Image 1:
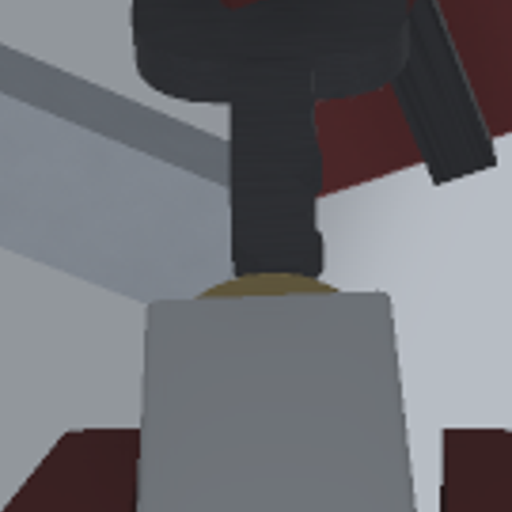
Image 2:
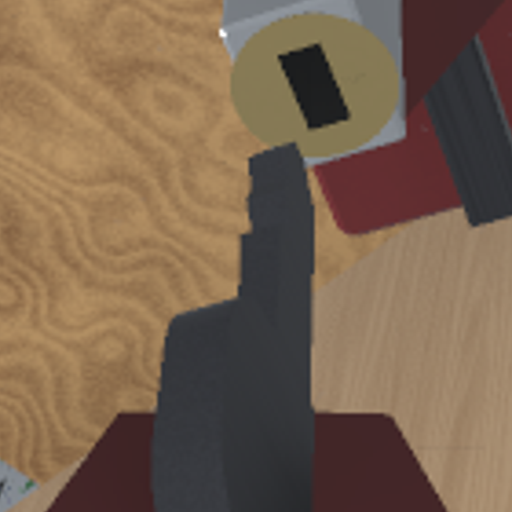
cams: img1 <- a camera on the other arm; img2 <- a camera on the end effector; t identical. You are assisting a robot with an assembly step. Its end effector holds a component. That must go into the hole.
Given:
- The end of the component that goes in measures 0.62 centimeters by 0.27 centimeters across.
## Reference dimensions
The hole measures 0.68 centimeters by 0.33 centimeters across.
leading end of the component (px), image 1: (283, 284)
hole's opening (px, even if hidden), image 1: (271, 359)
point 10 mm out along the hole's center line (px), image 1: (267, 251)
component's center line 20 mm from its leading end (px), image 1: (274, 105)
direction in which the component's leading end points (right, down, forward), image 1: [0.07, 0.62, -0.78]
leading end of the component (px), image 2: (281, 157)
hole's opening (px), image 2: (314, 87)
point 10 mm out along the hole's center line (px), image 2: (312, 167)
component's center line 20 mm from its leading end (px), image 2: (271, 349)
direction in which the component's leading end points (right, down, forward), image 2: [0.01, -0.65, 0.76]
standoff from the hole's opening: 9.2 mm
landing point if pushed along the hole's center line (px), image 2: (285, 84)
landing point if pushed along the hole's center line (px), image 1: (288, 384)
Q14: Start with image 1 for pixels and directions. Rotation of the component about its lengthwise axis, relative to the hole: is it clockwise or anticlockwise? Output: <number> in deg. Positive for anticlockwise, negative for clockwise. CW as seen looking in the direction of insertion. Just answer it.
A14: 0
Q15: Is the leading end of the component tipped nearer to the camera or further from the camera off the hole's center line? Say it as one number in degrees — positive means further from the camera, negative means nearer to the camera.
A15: 0
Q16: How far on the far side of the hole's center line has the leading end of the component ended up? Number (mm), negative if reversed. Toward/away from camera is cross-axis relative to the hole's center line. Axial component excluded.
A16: 1.9
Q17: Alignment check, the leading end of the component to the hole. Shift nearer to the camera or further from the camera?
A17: nearer
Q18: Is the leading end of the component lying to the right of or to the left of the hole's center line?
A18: right
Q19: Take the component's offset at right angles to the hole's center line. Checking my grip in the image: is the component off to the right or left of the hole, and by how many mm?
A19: Right, 0.9 mm
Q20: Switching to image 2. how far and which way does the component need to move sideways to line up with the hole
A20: 2.1 mm right
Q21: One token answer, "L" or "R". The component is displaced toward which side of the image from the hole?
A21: L
